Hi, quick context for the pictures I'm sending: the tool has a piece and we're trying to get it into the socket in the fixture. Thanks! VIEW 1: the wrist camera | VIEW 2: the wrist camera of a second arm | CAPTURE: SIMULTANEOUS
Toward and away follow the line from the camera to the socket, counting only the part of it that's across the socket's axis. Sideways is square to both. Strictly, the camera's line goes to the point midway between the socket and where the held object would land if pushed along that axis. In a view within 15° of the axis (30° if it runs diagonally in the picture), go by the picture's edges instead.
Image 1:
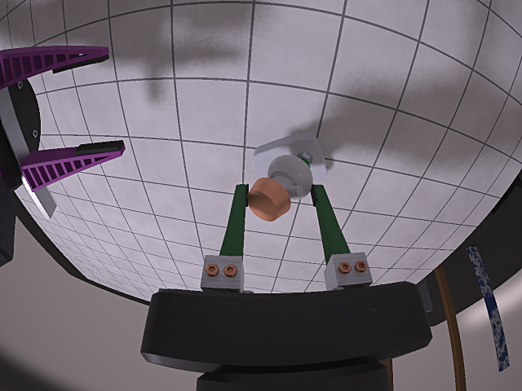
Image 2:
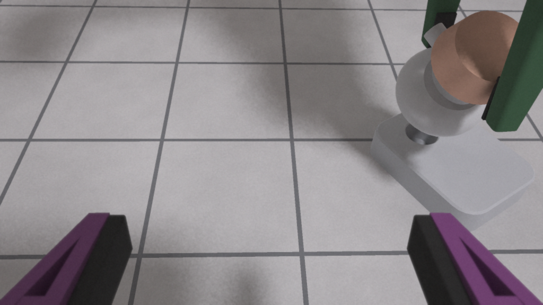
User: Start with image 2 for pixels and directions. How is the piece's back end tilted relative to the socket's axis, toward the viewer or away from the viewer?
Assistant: Toward
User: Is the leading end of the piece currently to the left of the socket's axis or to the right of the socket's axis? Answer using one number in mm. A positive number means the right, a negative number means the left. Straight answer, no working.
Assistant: -3.2
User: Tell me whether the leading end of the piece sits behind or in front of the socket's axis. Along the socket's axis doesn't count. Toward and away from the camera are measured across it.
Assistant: In front
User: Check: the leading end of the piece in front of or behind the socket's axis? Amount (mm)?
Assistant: In front, 4.8 mm
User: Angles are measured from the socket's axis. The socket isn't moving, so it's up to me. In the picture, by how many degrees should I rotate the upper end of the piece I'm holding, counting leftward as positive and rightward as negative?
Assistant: 14°
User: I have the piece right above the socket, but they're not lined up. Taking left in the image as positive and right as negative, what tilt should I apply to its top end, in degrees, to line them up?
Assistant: 14°
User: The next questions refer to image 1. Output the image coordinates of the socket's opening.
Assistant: (304, 159)
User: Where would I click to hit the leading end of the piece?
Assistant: (302, 164)
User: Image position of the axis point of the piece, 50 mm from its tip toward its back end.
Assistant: (263, 204)
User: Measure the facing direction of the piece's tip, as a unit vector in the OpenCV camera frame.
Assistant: [0.57, -0.55, 0.61]
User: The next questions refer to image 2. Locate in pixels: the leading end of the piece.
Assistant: (421, 110)
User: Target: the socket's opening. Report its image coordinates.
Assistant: (421, 132)
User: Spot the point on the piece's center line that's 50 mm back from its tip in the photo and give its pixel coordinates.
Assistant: (490, 49)
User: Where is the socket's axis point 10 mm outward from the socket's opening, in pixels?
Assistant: (428, 114)
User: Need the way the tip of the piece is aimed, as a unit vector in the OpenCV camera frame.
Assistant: [-0.05, 0.24, 0.97]
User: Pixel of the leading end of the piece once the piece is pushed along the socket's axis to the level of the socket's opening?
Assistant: (411, 137)
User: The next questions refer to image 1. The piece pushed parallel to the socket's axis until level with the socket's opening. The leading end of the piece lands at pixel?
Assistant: (302, 153)
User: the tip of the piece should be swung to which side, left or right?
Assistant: left
